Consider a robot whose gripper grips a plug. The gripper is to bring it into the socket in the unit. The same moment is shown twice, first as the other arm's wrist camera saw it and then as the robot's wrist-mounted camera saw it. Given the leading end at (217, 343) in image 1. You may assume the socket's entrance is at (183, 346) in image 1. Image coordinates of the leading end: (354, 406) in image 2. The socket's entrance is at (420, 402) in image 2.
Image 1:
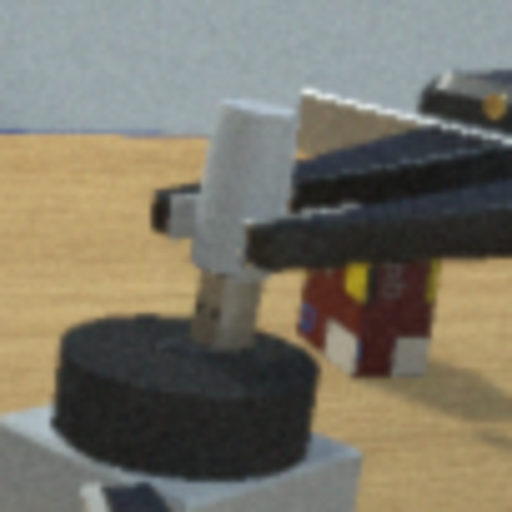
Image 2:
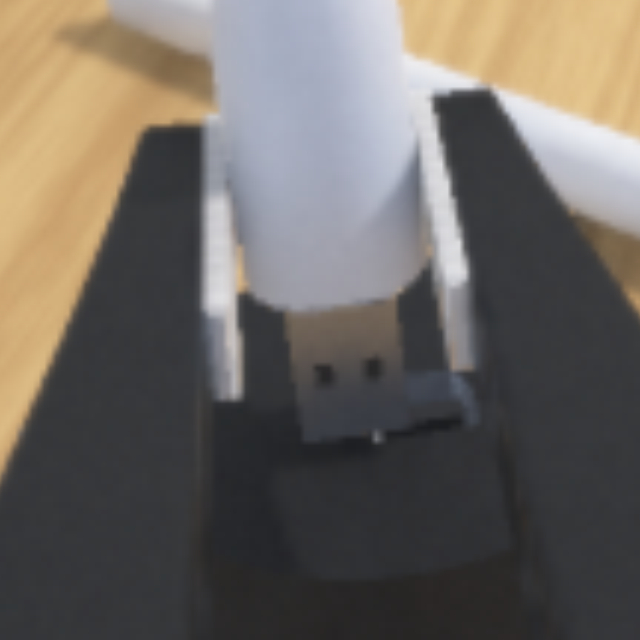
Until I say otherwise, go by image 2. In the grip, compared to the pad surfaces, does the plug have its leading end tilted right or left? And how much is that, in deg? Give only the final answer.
right, 1°

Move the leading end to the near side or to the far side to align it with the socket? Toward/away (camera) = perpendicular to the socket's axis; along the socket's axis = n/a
far side

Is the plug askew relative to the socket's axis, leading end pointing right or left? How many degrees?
right, 1°

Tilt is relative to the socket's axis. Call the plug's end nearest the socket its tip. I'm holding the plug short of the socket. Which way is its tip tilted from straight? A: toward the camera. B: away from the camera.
B

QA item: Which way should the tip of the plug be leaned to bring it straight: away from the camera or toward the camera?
The tip should be leaned 3° toward the camera.
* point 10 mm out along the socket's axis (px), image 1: (191, 286)
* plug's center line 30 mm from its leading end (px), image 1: (250, 156)
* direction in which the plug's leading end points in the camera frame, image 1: [-0.13, 0.98, 0.17]
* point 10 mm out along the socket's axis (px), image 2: (409, 285)
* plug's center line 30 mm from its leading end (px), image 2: (307, 46)
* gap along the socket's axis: 1.8 mm
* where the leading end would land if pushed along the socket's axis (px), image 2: (356, 427)
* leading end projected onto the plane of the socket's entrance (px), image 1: (216, 354)

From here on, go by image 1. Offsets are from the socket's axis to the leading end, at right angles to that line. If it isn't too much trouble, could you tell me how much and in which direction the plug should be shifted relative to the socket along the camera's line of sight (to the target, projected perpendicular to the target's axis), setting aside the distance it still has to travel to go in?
2.0 mm away from the camera

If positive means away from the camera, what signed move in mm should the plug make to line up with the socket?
+2.0 mm
